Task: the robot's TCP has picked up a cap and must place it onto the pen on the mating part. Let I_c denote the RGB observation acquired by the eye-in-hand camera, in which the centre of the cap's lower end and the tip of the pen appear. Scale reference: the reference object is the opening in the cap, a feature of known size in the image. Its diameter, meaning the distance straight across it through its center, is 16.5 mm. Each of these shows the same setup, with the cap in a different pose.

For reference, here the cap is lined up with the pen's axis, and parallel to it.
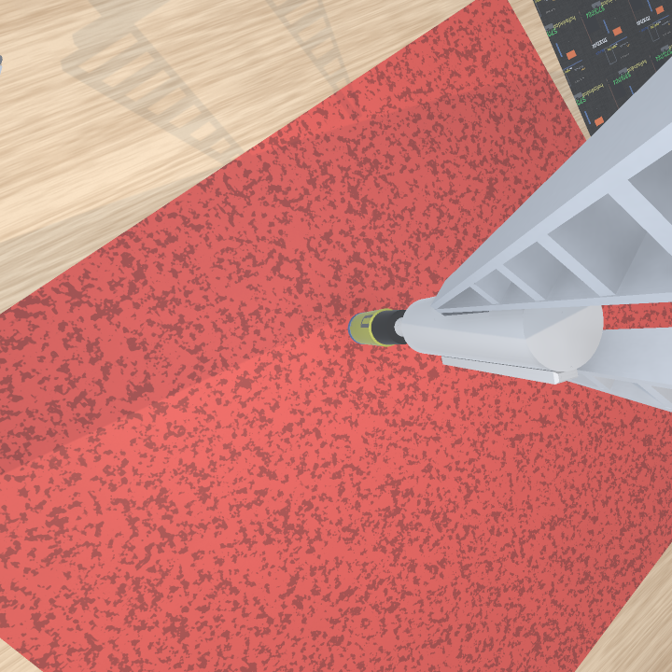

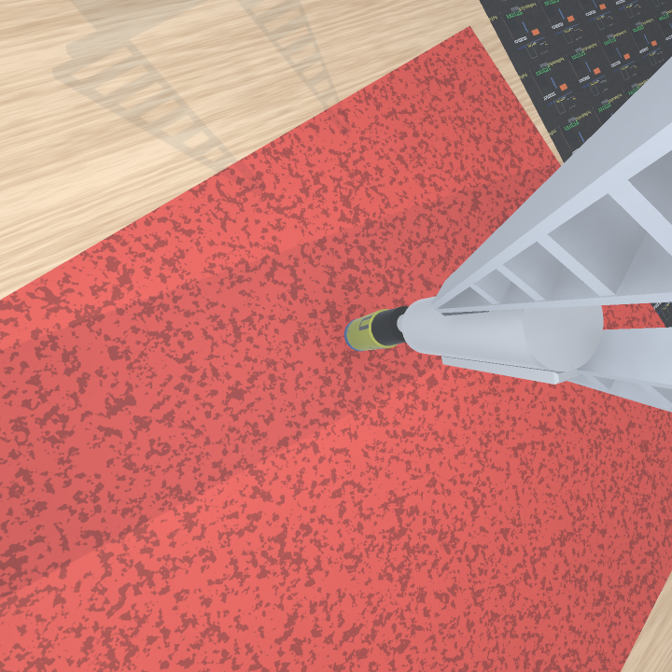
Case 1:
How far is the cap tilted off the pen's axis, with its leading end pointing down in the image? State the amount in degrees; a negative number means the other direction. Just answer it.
-4.9
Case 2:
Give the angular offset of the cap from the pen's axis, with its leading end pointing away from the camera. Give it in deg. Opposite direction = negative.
4.1
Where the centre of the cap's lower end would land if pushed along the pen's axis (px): [421, 327]
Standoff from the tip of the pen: 3 mm
